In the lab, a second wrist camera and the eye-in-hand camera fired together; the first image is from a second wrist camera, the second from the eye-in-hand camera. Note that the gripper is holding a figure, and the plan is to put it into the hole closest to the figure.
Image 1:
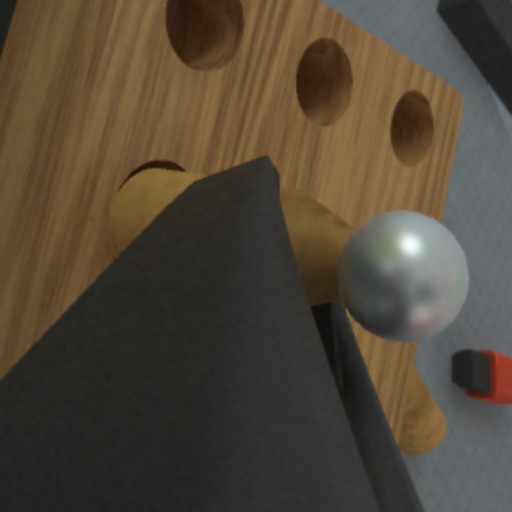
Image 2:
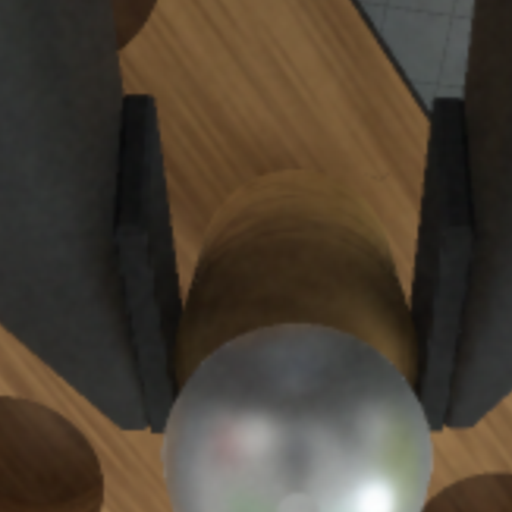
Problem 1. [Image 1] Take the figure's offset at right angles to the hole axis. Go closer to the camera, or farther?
Farther.

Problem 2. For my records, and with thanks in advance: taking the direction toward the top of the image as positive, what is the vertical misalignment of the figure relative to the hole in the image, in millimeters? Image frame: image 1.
-2 mm

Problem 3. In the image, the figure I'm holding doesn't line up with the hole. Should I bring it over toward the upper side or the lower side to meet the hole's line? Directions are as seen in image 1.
upper

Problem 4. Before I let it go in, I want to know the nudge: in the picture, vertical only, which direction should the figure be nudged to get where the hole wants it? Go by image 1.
Up
